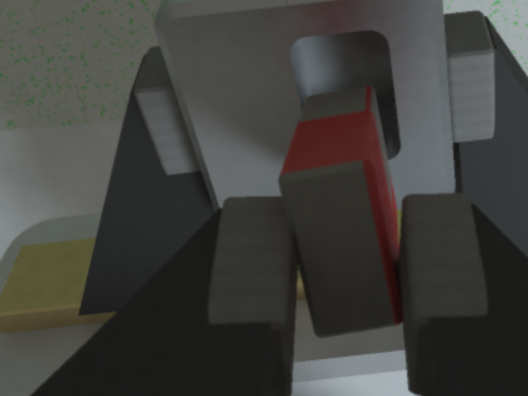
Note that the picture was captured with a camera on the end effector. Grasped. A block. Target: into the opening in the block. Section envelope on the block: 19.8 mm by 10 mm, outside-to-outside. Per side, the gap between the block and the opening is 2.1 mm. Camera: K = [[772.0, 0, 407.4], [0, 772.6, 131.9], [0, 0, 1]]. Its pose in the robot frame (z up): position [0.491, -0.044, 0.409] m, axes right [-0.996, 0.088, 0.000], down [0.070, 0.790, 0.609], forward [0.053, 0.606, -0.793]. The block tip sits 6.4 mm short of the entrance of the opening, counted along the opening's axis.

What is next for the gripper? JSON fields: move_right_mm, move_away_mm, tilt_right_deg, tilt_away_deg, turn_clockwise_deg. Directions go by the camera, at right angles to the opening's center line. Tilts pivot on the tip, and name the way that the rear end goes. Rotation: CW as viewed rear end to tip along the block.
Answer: {"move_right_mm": -0.5, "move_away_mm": -4.7, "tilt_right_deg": 2, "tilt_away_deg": 20, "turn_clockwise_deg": 4}
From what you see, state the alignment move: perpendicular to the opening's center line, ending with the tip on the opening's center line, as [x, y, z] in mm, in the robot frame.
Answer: [-0.1, -4.7, 0.0]
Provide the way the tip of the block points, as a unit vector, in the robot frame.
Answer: [0.07, 0.34, -0.94]
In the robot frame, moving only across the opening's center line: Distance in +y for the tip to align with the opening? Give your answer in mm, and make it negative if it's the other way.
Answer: -4.7
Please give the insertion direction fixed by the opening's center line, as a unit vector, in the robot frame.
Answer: [0.07, 0.00, -1.00]
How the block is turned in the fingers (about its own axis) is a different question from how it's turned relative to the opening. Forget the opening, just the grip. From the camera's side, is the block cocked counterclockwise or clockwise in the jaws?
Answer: counterclockwise
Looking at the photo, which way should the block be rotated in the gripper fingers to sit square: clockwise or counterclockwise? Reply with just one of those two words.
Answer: clockwise
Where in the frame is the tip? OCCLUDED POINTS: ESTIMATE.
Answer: (352, 153)
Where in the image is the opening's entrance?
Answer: (348, 102)
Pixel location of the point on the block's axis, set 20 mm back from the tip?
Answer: (347, 207)
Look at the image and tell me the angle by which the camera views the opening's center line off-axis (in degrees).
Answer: 35
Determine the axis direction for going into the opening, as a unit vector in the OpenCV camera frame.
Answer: [-0.07, -0.61, 0.79]
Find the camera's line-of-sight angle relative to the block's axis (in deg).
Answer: 19
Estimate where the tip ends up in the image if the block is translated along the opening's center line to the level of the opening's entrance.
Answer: (351, 127)
